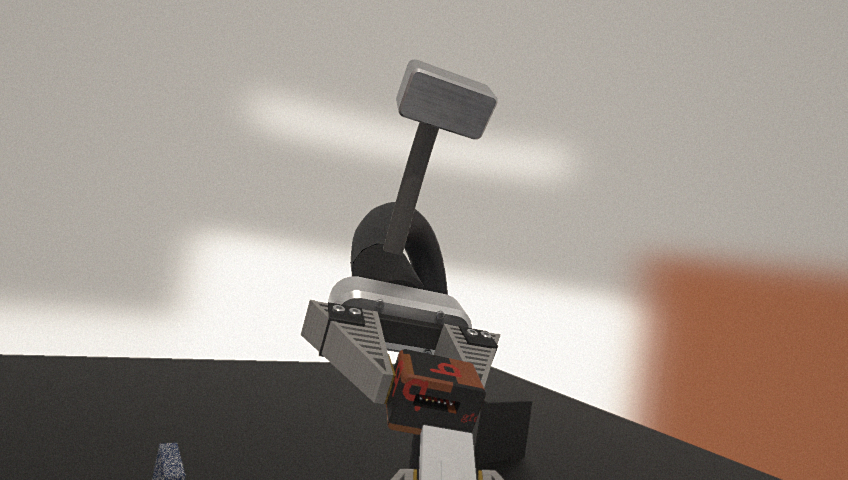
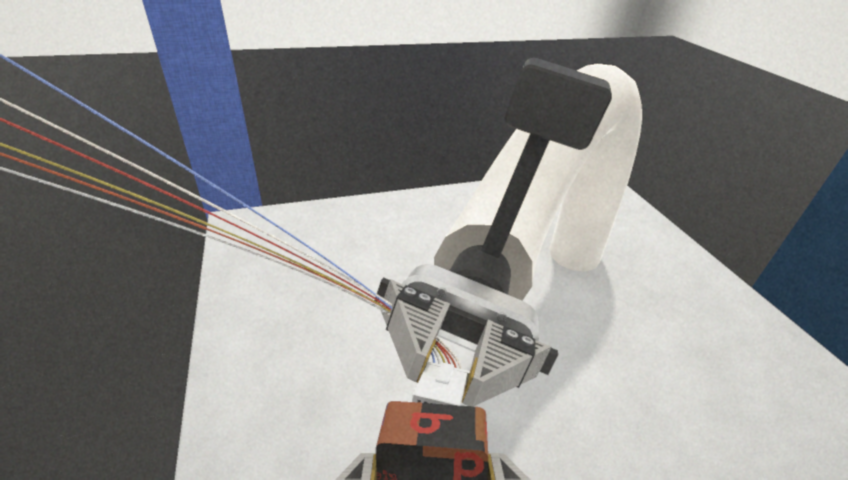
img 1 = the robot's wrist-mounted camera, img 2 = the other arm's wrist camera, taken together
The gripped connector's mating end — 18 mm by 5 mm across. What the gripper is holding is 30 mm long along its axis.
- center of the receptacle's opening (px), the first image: (436, 403)
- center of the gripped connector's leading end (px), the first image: (446, 433)
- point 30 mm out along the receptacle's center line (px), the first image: (452, 461)
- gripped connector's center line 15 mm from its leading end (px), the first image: (447, 470)
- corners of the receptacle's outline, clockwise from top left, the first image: (416, 393), (460, 402), (456, 413), (412, 405)
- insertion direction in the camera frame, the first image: [-0.13, -0.26, 0.96]
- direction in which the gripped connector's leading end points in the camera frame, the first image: [0.04, -0.41, 0.91]
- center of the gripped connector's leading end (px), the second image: (435, 405)
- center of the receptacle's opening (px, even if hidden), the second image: (439, 425)
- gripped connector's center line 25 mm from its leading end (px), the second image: (445, 376)
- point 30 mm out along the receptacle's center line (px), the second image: (443, 371)
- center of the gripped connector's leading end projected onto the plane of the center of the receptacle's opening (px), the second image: (432, 431)
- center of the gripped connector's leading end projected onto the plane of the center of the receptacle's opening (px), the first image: (440, 410)
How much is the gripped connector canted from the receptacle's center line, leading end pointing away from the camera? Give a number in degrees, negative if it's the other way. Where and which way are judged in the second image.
-11
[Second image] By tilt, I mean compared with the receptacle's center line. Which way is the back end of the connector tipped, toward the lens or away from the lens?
Away from the lens
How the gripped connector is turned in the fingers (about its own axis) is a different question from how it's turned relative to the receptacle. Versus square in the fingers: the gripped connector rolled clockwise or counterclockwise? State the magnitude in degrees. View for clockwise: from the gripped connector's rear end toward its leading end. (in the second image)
clockwise, 12 degrees
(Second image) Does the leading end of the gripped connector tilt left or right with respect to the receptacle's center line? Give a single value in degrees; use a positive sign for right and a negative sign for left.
-7
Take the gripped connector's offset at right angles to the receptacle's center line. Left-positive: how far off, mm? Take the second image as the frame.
2.1 mm
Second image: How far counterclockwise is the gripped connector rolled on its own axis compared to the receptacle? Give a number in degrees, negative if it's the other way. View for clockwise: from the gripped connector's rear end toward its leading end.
6
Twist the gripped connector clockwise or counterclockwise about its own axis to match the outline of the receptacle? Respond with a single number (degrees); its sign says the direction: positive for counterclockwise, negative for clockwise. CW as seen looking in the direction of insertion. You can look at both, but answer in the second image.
-6
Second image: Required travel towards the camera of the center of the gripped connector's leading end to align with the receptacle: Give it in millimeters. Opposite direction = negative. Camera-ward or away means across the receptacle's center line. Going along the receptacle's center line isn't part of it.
2.8
